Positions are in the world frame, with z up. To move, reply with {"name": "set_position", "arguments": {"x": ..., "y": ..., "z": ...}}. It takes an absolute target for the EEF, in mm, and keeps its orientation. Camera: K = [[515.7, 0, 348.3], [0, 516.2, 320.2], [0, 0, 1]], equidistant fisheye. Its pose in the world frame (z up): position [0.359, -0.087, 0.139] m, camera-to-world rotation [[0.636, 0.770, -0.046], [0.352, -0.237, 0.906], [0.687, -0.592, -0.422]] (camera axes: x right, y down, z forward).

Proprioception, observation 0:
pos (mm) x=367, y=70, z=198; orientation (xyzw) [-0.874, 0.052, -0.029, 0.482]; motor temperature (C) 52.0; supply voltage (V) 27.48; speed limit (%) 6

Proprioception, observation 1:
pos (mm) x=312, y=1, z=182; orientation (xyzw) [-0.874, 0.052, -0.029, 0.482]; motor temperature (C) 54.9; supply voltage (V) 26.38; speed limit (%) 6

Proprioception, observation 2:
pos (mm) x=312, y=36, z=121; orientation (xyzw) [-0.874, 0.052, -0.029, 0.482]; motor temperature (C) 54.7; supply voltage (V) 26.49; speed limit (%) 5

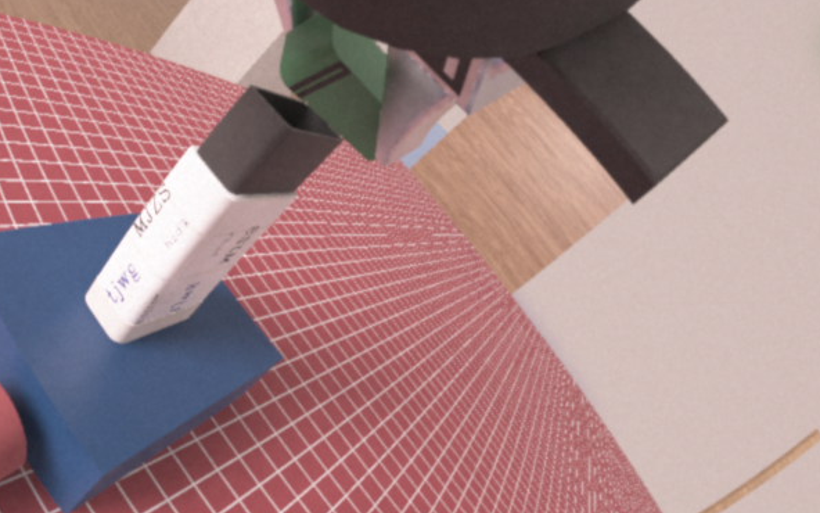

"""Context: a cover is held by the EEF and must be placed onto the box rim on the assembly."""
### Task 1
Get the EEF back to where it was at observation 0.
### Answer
{"name": "set_position", "arguments": {"x": 367, "y": 70, "z": 198}}
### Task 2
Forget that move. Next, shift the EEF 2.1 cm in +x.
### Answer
{"name": "set_position", "arguments": {"x": 333, "y": 36, "z": 121}}
